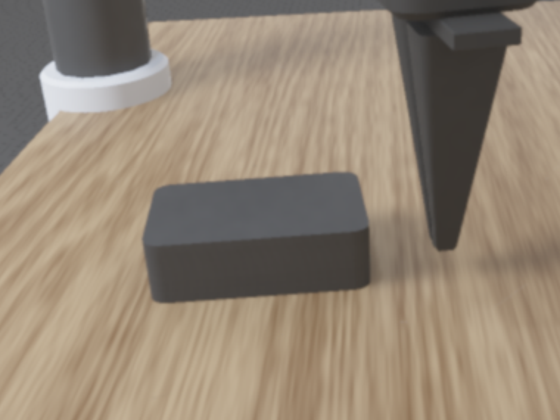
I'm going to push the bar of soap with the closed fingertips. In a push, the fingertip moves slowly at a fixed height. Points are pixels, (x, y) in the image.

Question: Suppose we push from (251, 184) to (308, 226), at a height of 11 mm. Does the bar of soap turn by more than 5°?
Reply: Yes.
